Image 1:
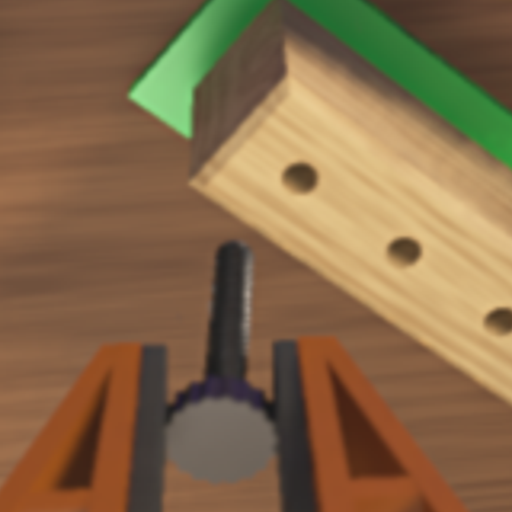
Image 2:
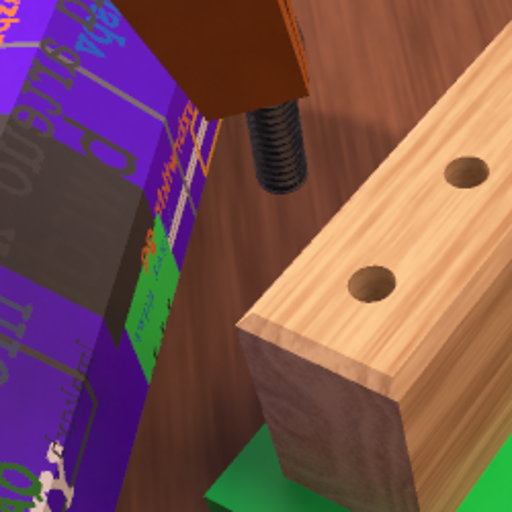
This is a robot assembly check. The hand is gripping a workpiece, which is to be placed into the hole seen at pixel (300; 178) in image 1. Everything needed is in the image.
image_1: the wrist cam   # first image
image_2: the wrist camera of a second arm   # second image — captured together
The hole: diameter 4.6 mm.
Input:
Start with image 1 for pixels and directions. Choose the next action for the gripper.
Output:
Swing the workpiece's tail end 4 degrees right and 4 degrees toward the camera, pivoting on its tip. Move the workpiece 0.77 cm right and 0.52 cm away from the camera. Then guide it straight in.
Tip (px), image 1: (234, 255)
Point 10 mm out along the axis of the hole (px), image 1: (305, 224)
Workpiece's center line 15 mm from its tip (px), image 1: (226, 356)
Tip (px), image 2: (282, 176)
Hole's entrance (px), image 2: (371, 283)
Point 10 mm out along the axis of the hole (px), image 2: (356, 209)
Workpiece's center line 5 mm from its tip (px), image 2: (275, 131)
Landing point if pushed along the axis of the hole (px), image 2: (328, 359)
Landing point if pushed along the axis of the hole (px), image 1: (230, 145)
